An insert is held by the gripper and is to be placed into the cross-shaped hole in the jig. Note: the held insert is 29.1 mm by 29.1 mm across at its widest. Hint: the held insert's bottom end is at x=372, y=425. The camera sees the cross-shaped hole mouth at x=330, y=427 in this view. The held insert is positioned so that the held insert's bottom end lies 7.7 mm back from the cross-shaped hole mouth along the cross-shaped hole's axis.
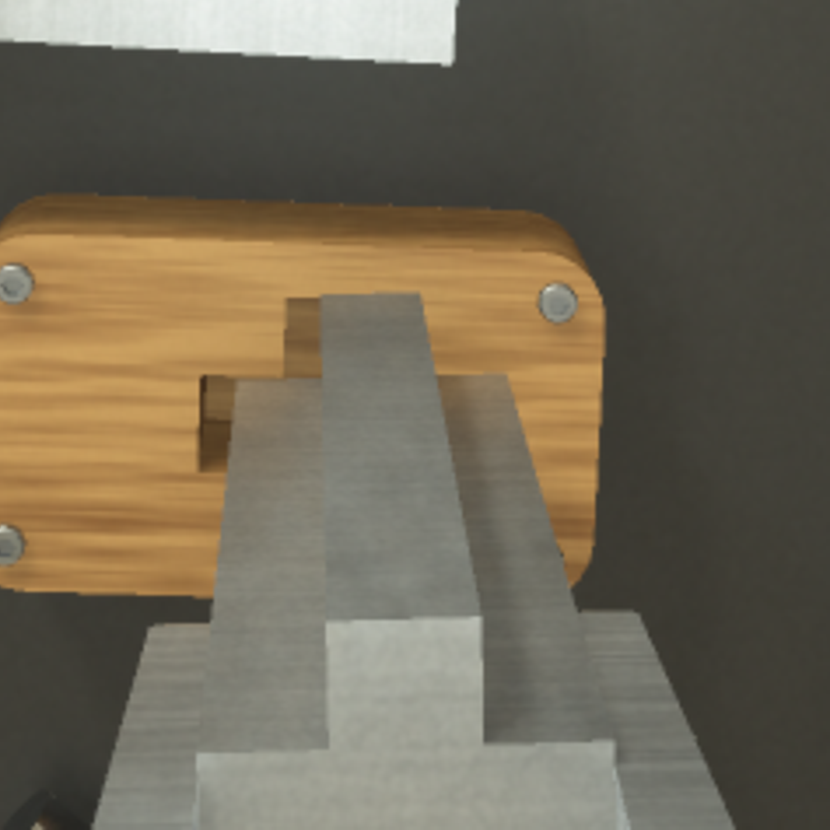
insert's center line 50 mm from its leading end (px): x=393, y=659
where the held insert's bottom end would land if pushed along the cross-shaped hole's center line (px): x=370, y=399

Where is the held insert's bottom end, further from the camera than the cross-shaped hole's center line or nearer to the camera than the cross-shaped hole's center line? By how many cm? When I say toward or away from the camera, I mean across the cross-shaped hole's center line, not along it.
nearer, 0.3 cm

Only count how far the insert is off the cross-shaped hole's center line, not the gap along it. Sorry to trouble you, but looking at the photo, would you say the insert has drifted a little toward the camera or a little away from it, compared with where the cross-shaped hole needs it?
toward

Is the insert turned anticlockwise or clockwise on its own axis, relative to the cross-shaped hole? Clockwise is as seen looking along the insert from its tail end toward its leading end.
anticlockwise
